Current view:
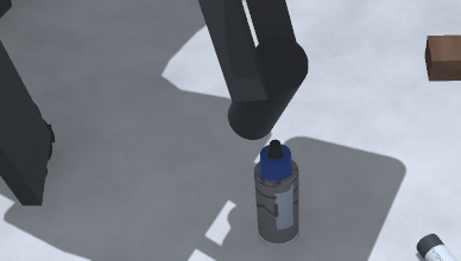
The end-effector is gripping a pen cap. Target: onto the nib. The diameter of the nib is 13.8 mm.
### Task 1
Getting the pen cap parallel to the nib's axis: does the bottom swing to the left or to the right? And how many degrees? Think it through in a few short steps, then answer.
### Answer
Bottom at (251, 117)
30 mm back along its center line: (267, 86)
If it were straight, that would be at (246, 51)
The difference has a component of 19.3 px to the right
At about 2.79 px/mm, that's 19.3 / 2.79 = 6.9 mm
Its top leans asin(6.9 / 30) = 13° that way, so its bottom points to the left
Answer: 13° right
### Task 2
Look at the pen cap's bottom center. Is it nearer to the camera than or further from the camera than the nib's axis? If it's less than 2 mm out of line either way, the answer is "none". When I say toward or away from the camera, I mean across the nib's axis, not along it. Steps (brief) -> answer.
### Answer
Bottom at (251, 117), nib at (275, 143)
Gap along the axis ≈ 6.6 mm
Pushed straight on, it lands at (252, 130)
Its miss has a component of 14.2 px further from the camera
Scale that way ≈ 1.65 px/mm
Offset = 14.2 / 1.65 = 8.6 mm
Answer: Further
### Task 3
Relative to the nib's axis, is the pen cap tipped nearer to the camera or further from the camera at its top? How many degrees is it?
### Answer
31° nearer
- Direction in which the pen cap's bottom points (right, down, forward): [-0.19, 0.14, 0.97]
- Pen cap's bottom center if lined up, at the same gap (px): (274, 129)
